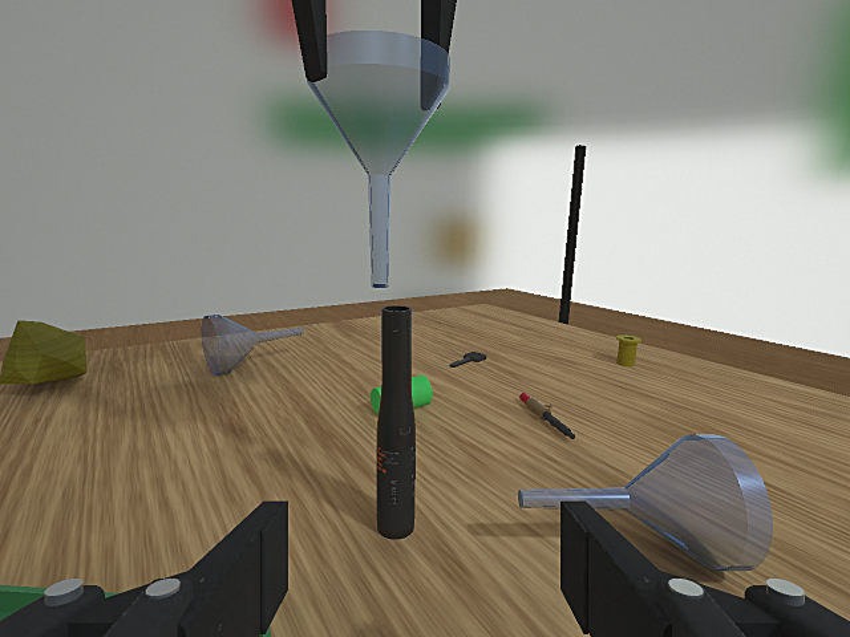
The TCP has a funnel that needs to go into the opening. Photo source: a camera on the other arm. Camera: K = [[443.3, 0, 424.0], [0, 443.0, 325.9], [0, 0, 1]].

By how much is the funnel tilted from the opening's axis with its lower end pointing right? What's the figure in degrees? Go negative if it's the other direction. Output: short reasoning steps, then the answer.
Lower end at (380, 286)
50 mm back along its center line: (379, 167)
If it were straight, that would be at (379, 167)
The difference has a component of 0.0 px right
At about 2.41 px/mm, that's 0.0 / 2.41 = 0.0 mm
Its tail end leans asin(0.0 / 50) = 0° that way
Answer: 0
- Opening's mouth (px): (396, 308)
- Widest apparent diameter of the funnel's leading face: 17 px
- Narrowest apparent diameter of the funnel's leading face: 3 px
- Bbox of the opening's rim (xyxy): [384, 306, 409, 311]
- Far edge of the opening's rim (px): (396, 306)
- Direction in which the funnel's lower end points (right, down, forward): [-0.02, 0.97, 0.24]
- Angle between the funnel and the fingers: 0°
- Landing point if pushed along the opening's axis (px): (380, 304)
